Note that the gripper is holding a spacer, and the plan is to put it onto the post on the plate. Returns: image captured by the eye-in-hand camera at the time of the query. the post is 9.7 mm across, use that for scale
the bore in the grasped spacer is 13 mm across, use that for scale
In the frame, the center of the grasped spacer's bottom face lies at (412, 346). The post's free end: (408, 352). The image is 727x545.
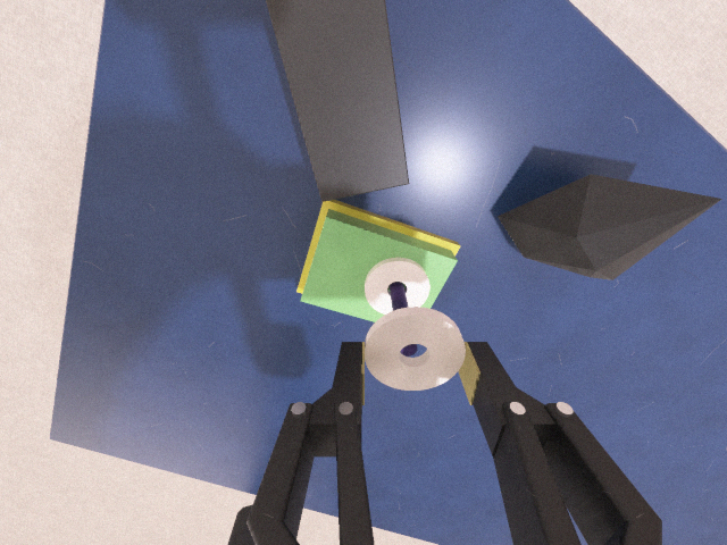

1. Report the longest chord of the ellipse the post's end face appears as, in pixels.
12 px
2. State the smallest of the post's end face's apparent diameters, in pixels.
8 px
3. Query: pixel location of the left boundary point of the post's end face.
(402, 352)
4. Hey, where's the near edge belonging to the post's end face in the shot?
(407, 347)
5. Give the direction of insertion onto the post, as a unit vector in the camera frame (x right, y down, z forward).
[0.00, -0.48, 0.88]
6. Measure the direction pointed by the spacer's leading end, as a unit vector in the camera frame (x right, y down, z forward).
[0.04, -0.46, 0.89]
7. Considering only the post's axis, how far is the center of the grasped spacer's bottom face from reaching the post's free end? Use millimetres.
10 mm
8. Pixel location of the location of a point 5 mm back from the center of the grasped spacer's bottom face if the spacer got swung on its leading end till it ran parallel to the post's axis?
(414, 354)
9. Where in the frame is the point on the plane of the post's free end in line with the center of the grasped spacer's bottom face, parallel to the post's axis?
(409, 332)
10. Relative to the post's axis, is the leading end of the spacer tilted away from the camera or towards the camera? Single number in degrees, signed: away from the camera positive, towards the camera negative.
2
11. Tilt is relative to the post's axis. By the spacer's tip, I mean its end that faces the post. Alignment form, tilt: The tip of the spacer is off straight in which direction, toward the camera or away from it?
The tip is off straight by 2° away from the camera.
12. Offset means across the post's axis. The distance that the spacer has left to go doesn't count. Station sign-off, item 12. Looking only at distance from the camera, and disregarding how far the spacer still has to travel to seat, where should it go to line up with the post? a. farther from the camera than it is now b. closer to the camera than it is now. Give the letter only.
a
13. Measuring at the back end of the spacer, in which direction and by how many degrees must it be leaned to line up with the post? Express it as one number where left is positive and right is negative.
-2°
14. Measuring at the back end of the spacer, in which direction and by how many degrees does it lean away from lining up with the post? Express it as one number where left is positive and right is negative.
+2°
